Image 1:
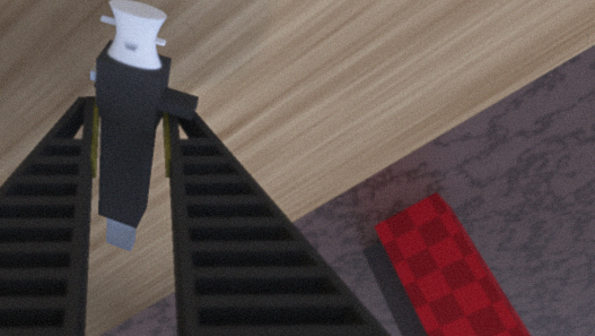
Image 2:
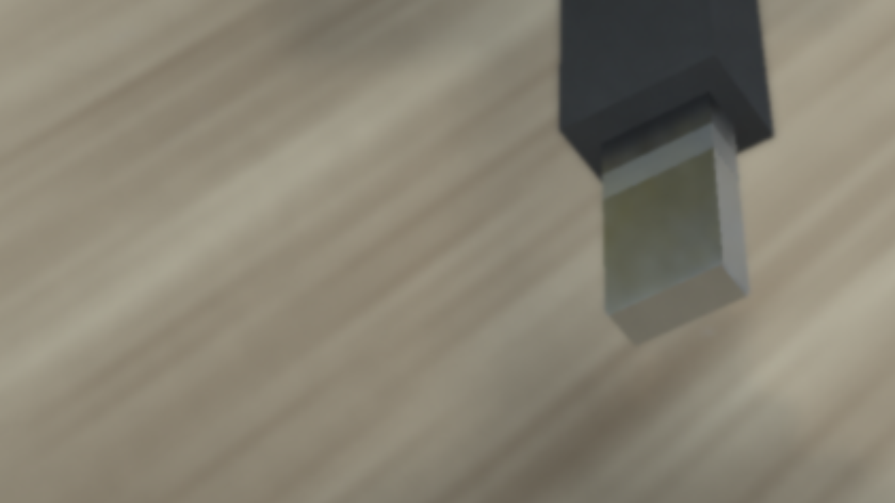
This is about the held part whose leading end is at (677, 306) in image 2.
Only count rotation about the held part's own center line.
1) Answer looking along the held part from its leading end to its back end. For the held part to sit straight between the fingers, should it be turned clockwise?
Yes
